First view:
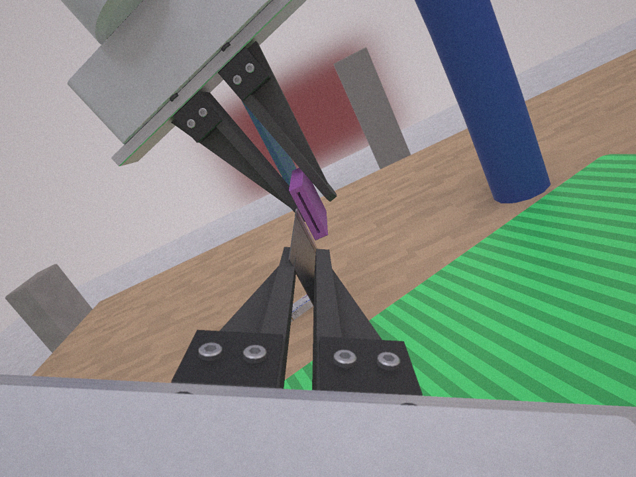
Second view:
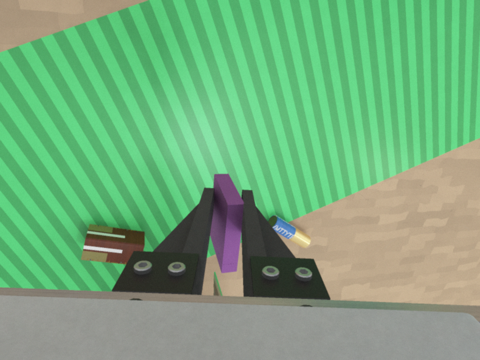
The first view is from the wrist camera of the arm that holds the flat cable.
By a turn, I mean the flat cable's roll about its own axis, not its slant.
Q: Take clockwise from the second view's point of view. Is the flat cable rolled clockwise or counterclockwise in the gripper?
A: clockwise

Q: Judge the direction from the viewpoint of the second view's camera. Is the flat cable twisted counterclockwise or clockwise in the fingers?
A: clockwise

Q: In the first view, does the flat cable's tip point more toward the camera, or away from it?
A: away

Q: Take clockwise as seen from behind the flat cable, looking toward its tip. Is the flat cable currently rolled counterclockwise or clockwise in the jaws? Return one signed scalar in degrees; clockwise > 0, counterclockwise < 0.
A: -29.4
